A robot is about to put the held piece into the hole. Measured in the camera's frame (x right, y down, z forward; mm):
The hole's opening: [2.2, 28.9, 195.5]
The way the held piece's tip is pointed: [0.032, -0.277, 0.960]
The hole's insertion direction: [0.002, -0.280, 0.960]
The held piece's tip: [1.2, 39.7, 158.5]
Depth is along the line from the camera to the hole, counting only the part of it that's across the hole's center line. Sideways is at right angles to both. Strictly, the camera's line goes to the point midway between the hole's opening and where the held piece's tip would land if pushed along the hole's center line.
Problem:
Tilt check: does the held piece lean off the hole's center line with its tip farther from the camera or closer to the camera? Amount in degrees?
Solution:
0.2° farther
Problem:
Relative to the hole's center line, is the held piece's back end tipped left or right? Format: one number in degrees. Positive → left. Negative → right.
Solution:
1.7
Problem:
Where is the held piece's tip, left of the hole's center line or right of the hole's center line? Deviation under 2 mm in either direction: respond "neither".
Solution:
neither
